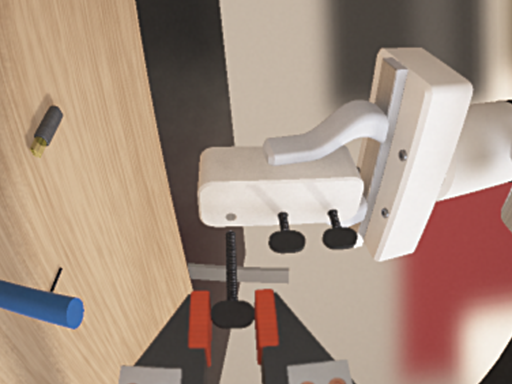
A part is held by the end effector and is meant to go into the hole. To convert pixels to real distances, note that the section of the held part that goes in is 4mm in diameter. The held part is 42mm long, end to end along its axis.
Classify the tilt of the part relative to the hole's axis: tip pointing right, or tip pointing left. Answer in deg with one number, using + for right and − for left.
0
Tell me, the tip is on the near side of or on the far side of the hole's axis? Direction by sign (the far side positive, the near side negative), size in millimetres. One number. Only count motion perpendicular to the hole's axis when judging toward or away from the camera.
-0.8
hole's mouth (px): (230, 217)
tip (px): (230, 233)
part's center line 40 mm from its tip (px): (233, 322)
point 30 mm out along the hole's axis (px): (232, 275)
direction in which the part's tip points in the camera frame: [-0.02, -0.51, 0.86]
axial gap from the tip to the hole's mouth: 9.8 mm
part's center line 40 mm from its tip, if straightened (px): (233, 322)
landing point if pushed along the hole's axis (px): (230, 216)
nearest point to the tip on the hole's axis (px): (231, 234)
